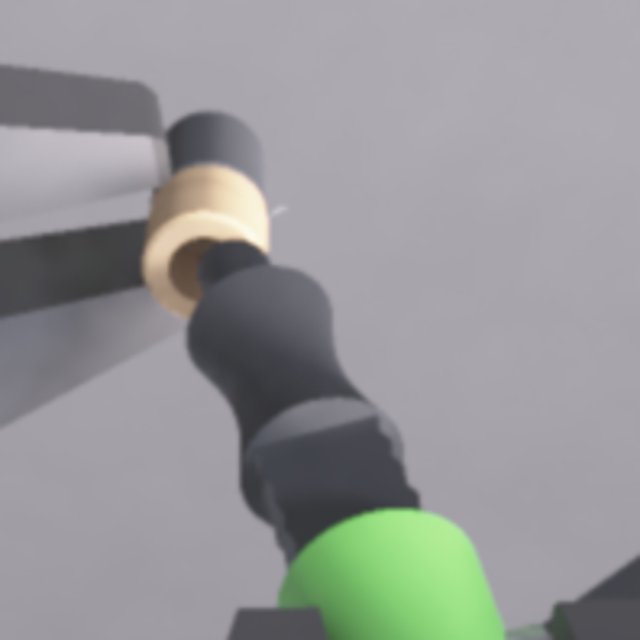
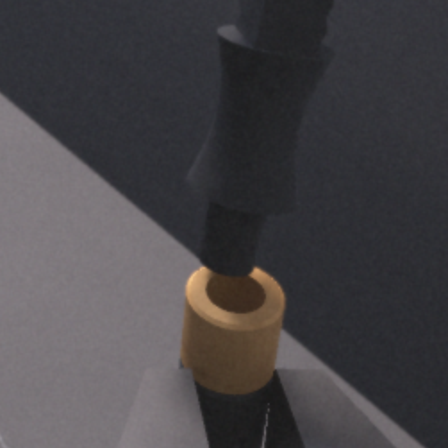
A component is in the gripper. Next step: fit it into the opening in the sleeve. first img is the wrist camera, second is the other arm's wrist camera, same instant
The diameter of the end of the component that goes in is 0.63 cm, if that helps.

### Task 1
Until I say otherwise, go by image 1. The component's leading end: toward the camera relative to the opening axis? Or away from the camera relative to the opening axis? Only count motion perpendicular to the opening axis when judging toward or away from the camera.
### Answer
toward
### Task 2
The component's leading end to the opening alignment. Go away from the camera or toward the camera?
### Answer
away
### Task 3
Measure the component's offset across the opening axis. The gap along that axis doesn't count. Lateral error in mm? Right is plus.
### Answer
2 mm
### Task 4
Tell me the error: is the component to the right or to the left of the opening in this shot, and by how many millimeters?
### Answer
To the right, 2 millimeters
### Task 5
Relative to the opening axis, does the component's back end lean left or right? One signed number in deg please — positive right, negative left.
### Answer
15
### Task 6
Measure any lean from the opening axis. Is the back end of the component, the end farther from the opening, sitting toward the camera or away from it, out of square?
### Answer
Away from it
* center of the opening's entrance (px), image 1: [205, 270]
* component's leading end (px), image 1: [231, 267]
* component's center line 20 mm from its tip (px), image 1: [299, 417]
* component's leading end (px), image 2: [225, 263]
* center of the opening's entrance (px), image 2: [235, 292]
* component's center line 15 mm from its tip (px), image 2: [254, 136]
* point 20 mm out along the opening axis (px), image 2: [254, 139]
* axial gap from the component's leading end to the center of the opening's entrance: 2 mm
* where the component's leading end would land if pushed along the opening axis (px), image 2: [223, 276]
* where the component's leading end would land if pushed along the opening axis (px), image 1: [232, 256]
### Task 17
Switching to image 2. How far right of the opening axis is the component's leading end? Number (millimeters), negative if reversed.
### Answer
-1
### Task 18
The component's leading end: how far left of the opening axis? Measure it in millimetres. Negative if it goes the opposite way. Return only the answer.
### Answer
1
